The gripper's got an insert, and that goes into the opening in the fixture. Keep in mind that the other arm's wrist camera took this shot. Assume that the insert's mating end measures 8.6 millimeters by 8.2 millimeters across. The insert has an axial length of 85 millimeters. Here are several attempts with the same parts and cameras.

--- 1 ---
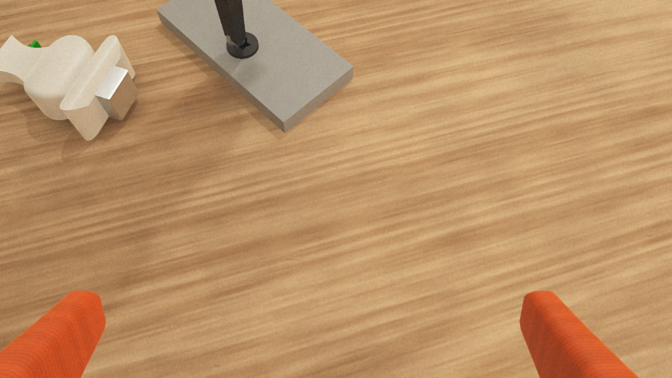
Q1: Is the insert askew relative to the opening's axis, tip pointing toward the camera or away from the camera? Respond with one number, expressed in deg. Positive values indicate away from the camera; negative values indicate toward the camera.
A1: 0
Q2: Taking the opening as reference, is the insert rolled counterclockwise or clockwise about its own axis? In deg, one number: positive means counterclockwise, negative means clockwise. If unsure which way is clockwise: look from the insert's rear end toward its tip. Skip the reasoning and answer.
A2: 1
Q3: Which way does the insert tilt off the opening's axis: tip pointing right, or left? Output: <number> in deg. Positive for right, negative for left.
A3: 0
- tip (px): x=236, y=44

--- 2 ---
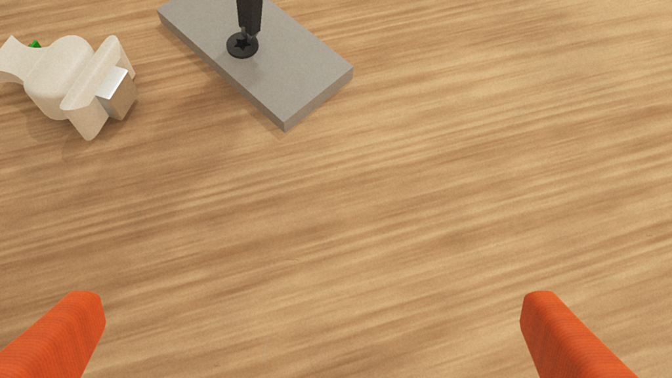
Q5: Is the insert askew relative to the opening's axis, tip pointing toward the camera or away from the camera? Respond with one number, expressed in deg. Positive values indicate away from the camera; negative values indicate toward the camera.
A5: -2
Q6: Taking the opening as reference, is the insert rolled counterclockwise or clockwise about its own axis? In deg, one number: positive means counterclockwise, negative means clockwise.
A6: 3
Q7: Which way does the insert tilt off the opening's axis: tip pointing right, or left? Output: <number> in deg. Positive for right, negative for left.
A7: -7
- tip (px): x=249, y=36

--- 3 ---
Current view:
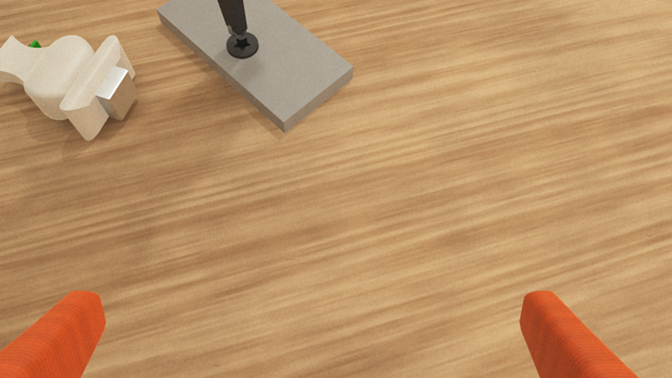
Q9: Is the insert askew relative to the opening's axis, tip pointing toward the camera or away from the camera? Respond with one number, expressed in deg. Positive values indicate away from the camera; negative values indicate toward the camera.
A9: 3
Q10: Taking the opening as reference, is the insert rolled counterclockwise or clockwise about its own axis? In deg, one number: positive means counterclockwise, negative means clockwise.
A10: 0
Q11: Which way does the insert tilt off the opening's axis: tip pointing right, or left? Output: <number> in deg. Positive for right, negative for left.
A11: 2
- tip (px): x=238, y=34

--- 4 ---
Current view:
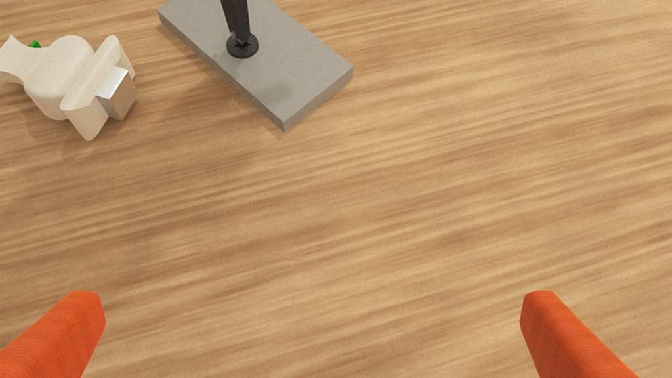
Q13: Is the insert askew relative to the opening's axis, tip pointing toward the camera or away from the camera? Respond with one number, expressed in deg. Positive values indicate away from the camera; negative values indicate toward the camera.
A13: 0
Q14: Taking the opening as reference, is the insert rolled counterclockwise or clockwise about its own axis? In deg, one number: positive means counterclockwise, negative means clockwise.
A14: 0
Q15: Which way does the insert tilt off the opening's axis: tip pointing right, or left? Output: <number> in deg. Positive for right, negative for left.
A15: 0
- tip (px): x=241, y=40

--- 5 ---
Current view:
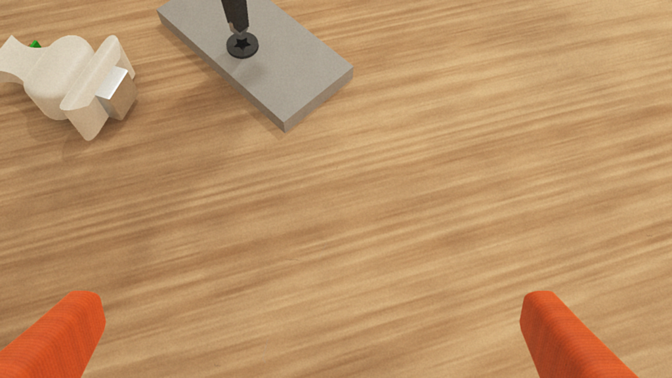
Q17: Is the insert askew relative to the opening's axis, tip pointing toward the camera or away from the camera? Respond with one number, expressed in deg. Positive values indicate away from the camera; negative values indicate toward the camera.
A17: 0
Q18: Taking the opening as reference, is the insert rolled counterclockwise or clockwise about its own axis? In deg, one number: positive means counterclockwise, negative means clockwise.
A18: 0
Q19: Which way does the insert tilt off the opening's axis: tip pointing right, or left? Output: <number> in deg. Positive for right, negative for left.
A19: 0
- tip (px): x=239, y=32

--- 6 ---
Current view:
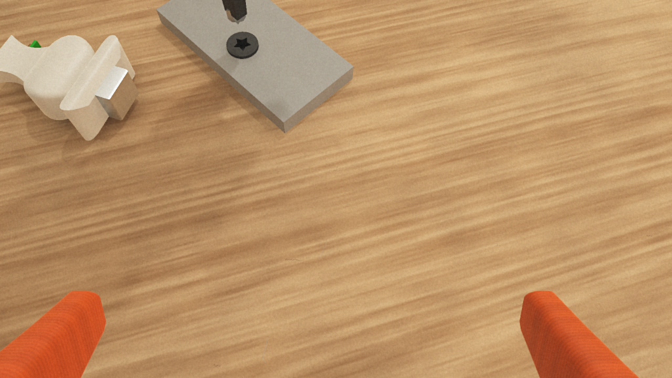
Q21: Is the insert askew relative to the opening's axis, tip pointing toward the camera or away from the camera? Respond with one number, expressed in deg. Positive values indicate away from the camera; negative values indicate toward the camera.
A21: 0
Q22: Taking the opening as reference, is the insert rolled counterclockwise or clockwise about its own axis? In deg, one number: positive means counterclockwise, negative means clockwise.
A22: 0
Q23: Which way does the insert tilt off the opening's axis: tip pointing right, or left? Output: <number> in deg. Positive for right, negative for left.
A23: 0
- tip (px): x=237, y=20
